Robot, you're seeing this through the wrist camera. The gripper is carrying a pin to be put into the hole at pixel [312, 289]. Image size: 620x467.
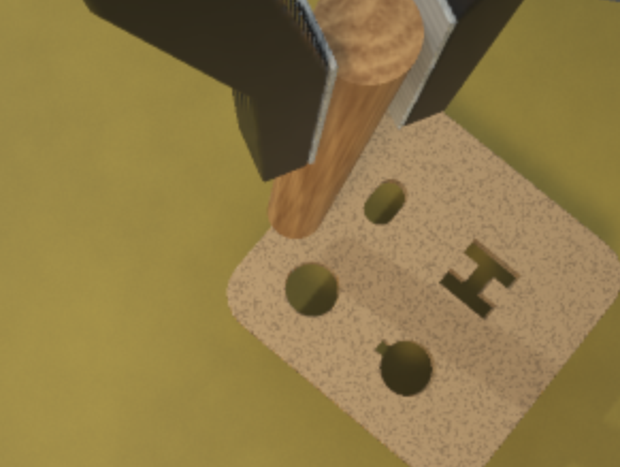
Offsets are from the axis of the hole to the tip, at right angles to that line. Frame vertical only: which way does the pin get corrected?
Toward the bottom
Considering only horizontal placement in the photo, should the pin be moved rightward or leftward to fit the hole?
It should be moved rightward.
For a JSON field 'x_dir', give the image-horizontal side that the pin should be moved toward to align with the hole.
right
